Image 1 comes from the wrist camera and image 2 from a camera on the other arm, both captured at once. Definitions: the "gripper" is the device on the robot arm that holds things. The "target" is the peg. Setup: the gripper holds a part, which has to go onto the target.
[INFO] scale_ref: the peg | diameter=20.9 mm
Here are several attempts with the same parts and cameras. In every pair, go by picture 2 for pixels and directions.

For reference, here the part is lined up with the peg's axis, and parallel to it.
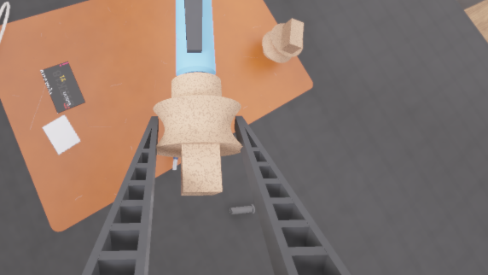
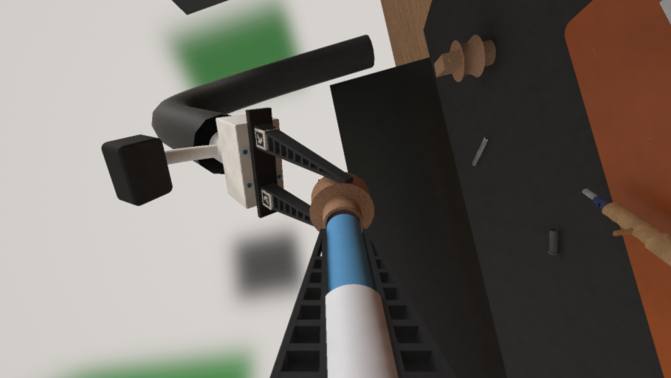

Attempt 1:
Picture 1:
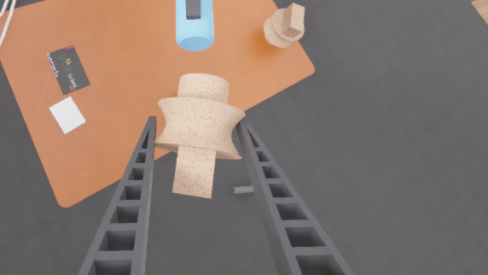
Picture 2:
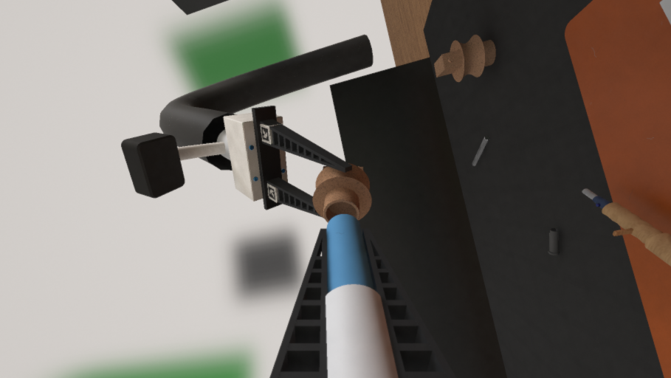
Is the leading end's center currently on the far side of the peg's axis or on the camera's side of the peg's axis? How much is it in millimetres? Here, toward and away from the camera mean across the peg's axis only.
4 mm to the far side
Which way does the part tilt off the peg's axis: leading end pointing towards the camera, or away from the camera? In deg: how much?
9° away
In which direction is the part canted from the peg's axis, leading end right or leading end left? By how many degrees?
5° left
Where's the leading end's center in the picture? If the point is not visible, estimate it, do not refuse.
[341, 214]
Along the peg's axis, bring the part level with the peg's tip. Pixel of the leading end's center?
[343, 232]
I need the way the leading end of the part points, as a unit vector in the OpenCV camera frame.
[-0.07, 0.55, -0.83]
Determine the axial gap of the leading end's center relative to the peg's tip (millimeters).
22

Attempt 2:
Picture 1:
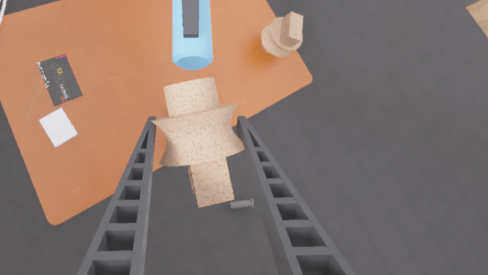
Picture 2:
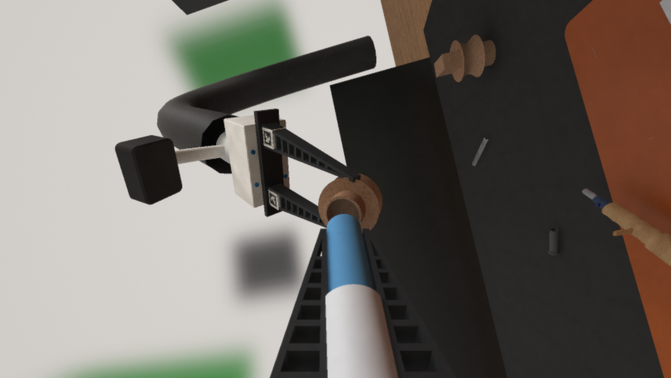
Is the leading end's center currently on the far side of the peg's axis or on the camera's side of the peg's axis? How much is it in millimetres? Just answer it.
2 mm to the camera's side
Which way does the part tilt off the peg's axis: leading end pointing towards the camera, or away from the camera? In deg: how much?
14° towards
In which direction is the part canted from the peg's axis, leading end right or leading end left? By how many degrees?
16° left
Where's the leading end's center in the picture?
[342, 214]
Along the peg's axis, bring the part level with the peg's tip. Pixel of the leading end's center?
[343, 223]
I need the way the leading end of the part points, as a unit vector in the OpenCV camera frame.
[-0.30, 0.21, -0.93]
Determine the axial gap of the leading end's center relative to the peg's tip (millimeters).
11

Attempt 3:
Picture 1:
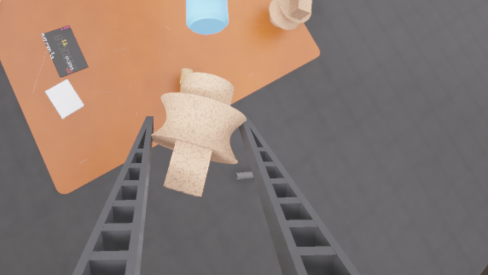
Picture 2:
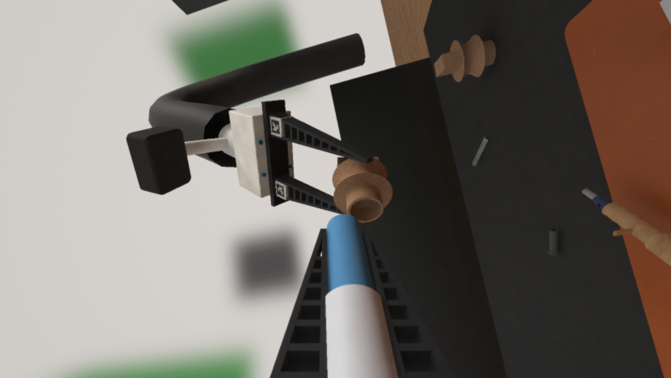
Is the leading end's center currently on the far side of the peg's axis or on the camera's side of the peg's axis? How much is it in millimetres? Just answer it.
5 mm to the far side
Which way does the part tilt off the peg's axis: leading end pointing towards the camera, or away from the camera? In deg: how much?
16° away
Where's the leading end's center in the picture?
[365, 210]
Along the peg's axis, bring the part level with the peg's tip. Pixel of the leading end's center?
[370, 229]
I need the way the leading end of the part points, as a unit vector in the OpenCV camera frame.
[0.02, 0.65, -0.76]
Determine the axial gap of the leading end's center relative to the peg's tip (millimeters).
24

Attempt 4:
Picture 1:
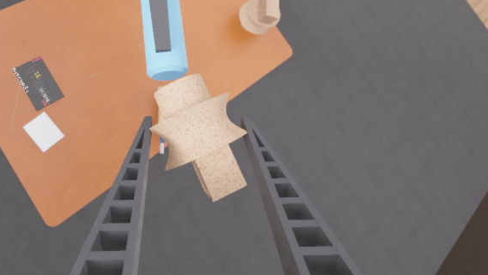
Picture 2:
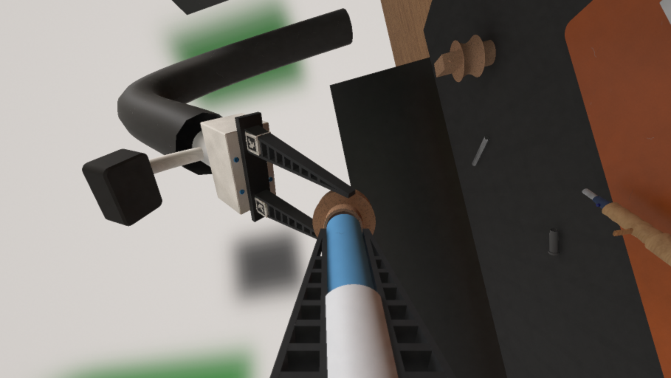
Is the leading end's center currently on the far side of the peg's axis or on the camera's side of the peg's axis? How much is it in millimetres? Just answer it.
4 mm to the far side
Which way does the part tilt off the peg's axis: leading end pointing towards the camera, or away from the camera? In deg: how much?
18° towards
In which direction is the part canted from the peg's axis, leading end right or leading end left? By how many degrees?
3° left
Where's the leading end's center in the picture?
[343, 227]
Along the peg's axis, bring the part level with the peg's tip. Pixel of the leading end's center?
[343, 232]
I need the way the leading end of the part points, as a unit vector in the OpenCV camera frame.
[-0.08, 0.12, -0.99]
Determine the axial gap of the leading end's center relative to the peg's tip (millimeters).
5
